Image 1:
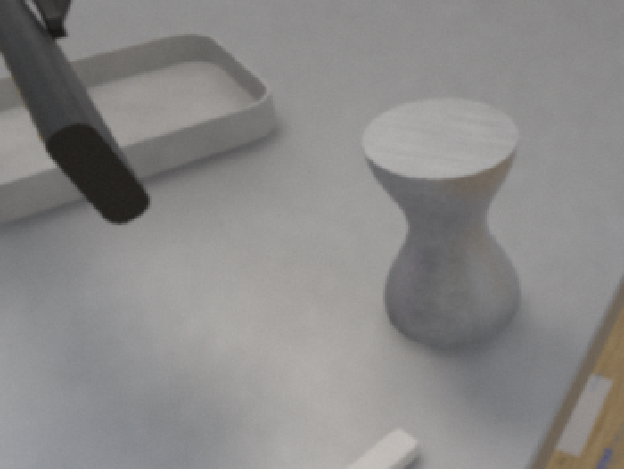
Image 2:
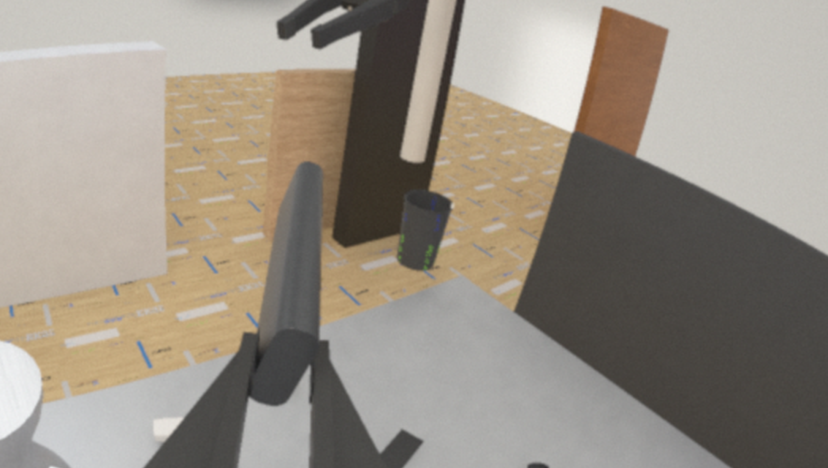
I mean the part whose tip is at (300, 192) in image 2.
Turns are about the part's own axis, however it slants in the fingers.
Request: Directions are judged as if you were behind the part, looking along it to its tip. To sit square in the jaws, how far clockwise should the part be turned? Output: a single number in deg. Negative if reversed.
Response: -17
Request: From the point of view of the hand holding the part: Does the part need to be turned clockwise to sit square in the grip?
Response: no
